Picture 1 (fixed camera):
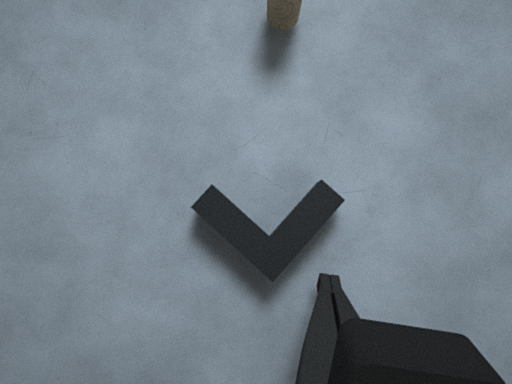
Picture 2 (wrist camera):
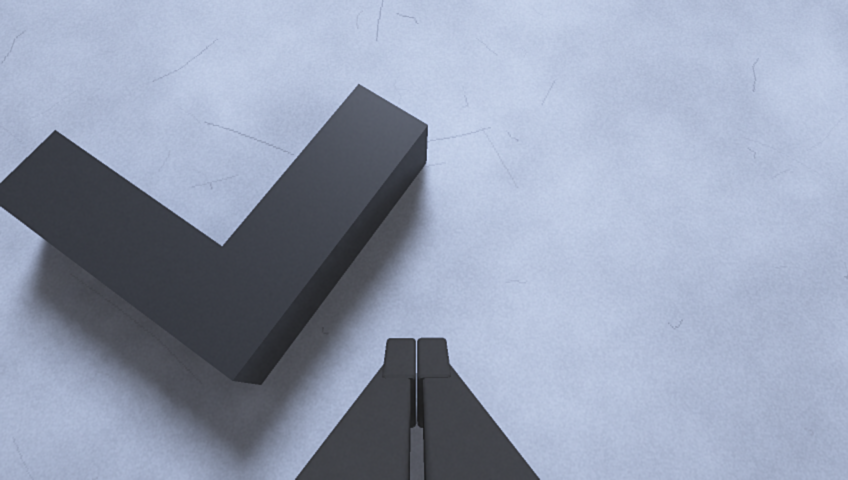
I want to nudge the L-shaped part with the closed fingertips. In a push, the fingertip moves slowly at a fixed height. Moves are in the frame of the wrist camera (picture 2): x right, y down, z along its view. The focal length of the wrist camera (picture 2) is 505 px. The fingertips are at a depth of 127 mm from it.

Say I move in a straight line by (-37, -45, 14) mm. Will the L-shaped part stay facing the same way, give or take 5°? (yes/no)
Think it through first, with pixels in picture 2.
The push goes from (416, 360) to (283, 189).
In picture 2, it goes mostly up.
The center of mass is at (234, 233).
The push's line passes right of the center of mass.
Pushing up, right of the center of mass, turns it counterclockwise.
Answer: no
